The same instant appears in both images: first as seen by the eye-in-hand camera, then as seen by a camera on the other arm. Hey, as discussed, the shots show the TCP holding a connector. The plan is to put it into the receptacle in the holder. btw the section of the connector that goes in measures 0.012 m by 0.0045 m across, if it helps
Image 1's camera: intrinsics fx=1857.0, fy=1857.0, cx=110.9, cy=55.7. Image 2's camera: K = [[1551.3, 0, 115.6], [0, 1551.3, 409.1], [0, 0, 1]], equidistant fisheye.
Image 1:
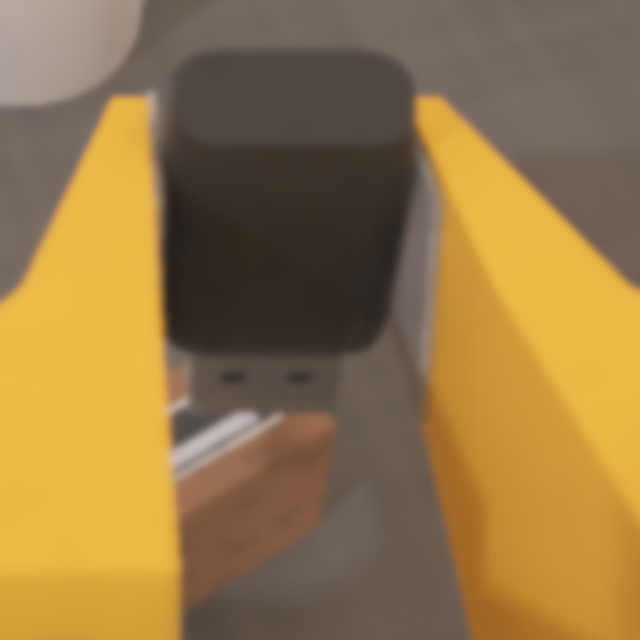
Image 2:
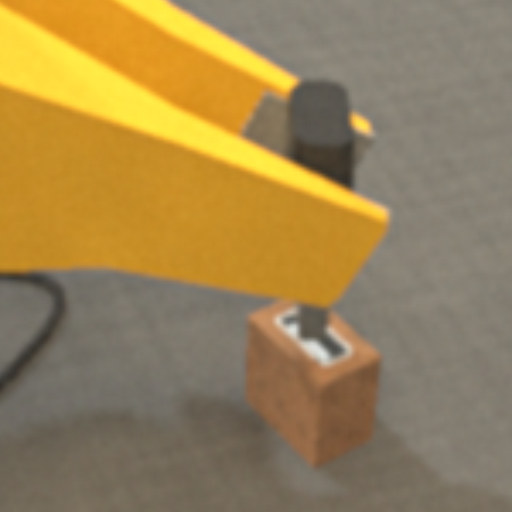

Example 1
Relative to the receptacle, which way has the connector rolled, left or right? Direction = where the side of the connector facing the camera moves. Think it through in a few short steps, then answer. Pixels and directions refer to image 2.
Across its tip, its midline runs from (295, 315) to (324, 315)
Matched to the receptacle, that would run from (298, 321) to (321, 310)
So it's rolled about 33° left
Answer: Left

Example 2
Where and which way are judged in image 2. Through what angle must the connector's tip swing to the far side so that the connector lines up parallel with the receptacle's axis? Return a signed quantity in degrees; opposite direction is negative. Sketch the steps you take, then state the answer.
If it were straight, the connector would be seen about 49° from end-on
It's seen about 49° from end-on
Its top leans 49 - 49 = 0°
Answer: 0

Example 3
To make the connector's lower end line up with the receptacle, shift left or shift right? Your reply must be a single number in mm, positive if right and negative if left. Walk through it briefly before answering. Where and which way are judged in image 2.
Tip at (309, 315), receptacle at (313, 335)
Gap along the axis ≈ 8.1 mm
Pushed straight in, it lands at (307, 354)
Its miss has a component of 5.3 px left
Scale that way ≈ 6.31 px/mm
Offset = 5.3 / 6.31 = 0.8 mm
Answer: 0.8

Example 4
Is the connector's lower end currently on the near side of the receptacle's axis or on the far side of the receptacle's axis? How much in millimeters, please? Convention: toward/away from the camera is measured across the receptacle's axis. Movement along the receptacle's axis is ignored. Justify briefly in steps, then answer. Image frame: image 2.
Image 2: tip at (309, 315), receptacle at (313, 335)
Image 1: tip at (260, 391), receptacle at (202, 426)
Let g be the gap along the axis, d the offset away from image 2's camera, and s the offset to the right in image 2
s ≈ -0.8 mm
In image 2 it looks 3.0 mm out along the axis: 0.75 g + 0.66 d = 3.0
In image 1 it looks 4.5 mm across the axis (right is positive): -1.0 d + 0.03 s = 4.5
Solving: g = 8.0 mm, d = -4.5 mm
Answer: 4.5 mm to the near side

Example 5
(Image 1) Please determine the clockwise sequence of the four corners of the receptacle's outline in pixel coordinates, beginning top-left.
(124, 439), (245, 370), (280, 414), (157, 485)

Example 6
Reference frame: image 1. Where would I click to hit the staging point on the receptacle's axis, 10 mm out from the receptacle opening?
(207, 363)

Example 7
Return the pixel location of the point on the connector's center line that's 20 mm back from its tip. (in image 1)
(276, 248)

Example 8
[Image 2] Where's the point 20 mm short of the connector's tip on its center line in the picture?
(316, 212)

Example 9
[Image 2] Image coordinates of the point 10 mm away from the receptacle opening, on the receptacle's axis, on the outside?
(317, 287)

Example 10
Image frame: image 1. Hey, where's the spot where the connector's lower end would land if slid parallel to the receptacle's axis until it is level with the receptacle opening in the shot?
(254, 440)
